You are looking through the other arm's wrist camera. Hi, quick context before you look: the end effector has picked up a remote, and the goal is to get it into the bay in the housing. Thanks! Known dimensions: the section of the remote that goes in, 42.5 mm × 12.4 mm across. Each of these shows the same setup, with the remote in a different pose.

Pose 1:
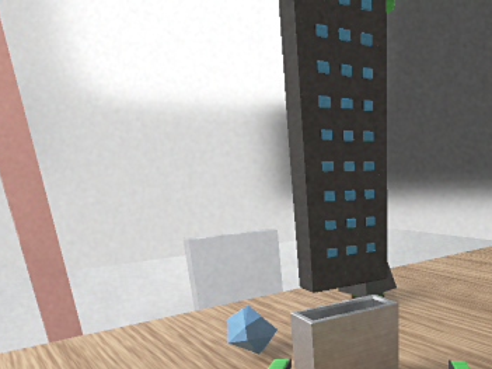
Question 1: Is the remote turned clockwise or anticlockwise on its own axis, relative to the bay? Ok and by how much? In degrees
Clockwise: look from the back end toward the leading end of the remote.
0°
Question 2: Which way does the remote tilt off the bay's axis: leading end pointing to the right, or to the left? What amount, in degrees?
0°
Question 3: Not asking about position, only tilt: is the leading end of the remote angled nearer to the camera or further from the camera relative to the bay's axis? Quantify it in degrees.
0°
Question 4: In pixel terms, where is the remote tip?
(345, 283)
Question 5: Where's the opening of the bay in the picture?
(346, 307)
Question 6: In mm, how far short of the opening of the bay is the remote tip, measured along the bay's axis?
12 mm

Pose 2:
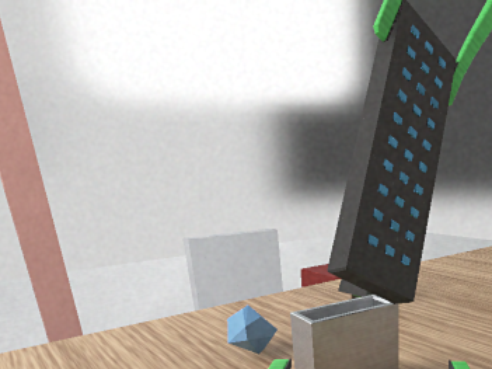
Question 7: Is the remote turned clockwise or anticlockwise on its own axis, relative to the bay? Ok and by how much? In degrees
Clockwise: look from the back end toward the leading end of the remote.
anticlockwise, 5°
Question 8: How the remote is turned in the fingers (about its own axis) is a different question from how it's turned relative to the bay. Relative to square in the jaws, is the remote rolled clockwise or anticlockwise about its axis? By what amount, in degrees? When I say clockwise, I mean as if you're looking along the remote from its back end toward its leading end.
0°
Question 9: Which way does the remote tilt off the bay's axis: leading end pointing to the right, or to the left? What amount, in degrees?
left, 13°
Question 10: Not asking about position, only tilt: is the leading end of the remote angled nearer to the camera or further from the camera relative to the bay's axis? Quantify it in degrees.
nearer, 32°
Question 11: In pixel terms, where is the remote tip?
(372, 288)
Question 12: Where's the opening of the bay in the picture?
(346, 307)
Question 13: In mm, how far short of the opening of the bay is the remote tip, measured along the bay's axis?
14 mm

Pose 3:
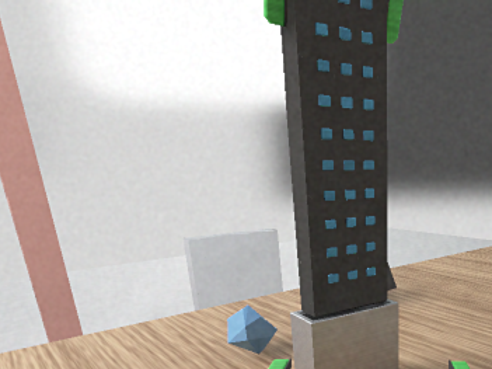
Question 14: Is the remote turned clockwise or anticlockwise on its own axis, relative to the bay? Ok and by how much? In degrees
0°
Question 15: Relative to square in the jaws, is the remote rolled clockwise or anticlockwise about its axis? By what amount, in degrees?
anticlockwise, 4°
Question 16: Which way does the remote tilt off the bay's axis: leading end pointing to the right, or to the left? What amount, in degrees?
0°
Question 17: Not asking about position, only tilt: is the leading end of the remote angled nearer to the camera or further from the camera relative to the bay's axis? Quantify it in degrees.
0°
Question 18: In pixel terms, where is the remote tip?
(346, 306)
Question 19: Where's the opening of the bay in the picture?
(346, 307)
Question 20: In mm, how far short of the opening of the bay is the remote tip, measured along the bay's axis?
0 mm

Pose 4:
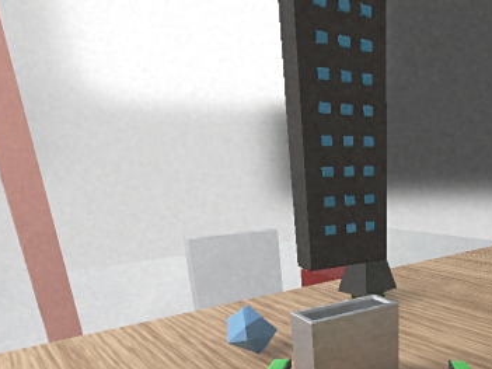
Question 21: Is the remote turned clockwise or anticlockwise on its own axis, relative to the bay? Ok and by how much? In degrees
0°
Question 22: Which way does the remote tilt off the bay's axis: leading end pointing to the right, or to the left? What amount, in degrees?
0°
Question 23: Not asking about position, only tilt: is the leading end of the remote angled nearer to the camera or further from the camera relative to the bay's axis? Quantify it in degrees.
0°
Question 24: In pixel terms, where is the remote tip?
(344, 263)
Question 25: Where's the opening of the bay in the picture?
(346, 307)
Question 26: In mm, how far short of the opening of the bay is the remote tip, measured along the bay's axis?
22 mm

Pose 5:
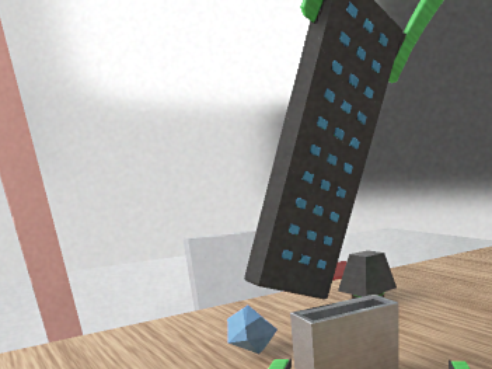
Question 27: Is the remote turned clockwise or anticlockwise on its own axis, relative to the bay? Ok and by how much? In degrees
anticlockwise, 9°
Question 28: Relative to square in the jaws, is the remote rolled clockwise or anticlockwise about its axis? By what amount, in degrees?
anticlockwise, 4°
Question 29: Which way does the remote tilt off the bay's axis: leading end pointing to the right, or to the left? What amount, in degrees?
left, 19°
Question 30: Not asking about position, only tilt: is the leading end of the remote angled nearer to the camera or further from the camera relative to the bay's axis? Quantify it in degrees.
nearer, 10°
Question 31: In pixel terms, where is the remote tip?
(287, 290)
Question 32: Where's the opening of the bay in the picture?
(346, 307)
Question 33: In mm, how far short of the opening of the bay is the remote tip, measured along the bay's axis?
8 mm

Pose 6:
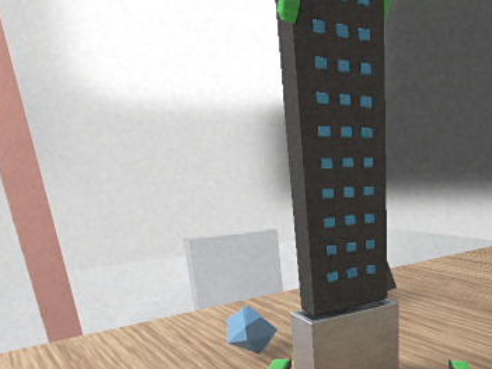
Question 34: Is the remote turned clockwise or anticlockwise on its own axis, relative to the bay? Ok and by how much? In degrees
0°
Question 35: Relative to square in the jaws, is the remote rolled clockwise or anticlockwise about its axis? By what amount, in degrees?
clockwise, 18°
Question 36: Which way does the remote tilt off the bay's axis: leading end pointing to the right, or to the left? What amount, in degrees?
right, 1°
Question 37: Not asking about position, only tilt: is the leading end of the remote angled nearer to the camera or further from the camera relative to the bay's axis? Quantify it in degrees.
0°
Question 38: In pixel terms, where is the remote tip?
(346, 304)
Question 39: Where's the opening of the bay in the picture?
(346, 307)
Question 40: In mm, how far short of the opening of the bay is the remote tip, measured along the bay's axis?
1 mm

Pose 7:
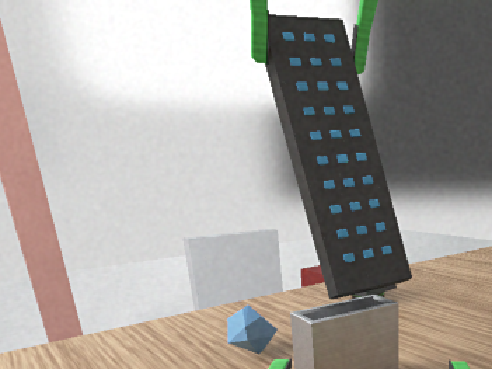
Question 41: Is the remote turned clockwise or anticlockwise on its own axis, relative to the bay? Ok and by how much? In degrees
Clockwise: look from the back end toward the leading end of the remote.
clockwise, 8°
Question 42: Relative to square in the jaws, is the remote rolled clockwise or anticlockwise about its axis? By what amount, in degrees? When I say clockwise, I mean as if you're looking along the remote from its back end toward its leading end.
clockwise, 1°
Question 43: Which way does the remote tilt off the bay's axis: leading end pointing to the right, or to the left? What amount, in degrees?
right, 14°
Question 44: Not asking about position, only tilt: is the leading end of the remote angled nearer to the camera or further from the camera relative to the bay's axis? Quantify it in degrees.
nearer, 19°
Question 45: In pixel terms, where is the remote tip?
(371, 289)
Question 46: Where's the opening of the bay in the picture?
(346, 307)
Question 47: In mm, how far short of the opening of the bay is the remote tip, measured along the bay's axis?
6 mm

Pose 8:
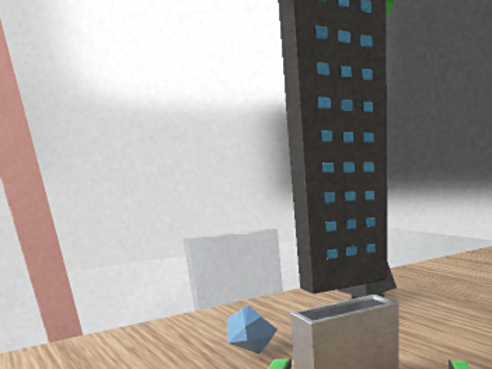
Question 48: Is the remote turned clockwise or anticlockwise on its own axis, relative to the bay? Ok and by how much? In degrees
0°
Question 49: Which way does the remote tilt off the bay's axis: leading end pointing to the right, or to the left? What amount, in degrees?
0°
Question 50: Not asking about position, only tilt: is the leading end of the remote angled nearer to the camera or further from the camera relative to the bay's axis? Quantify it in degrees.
0°
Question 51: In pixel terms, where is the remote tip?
(345, 284)
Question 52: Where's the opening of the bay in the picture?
(346, 307)
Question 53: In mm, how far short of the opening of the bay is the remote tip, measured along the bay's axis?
11 mm
